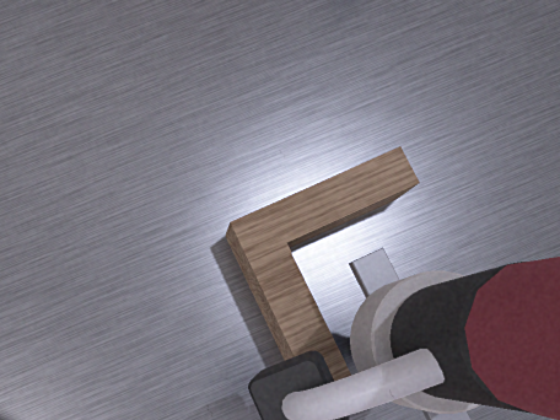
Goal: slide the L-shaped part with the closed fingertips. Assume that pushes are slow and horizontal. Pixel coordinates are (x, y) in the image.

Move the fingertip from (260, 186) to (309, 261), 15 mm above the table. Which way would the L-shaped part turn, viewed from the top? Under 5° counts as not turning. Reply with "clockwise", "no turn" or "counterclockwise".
no turn
